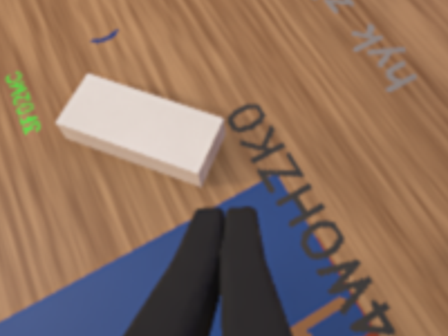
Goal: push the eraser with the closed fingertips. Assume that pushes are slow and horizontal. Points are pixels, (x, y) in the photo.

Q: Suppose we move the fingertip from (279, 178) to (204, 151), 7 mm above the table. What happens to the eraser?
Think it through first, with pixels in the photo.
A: In the photo, it goes mostly left.
The center of mass is at (142, 128).
The push's line passes through the center of mass.
Pushing left, through the center of mass, slides it with almost no turn.
Answer: It slides along with almost no turn.
